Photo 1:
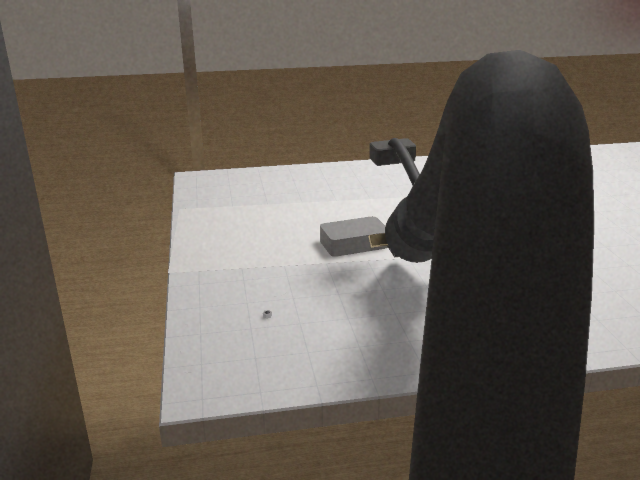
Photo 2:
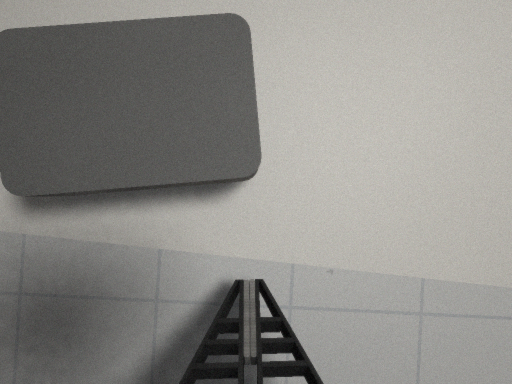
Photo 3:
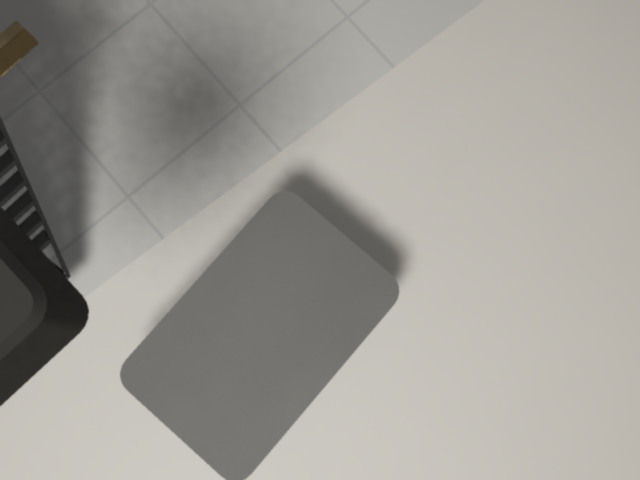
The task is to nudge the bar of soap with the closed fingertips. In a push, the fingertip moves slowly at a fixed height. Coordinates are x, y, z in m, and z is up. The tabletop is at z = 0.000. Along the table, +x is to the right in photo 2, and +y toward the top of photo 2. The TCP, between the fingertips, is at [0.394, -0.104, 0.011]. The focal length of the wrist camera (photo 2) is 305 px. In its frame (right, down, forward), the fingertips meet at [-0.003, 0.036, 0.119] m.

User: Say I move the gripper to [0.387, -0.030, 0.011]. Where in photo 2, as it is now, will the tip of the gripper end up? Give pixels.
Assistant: [229, 96]

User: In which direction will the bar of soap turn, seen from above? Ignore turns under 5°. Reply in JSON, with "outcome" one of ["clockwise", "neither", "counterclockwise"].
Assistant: {"outcome": "counterclockwise"}
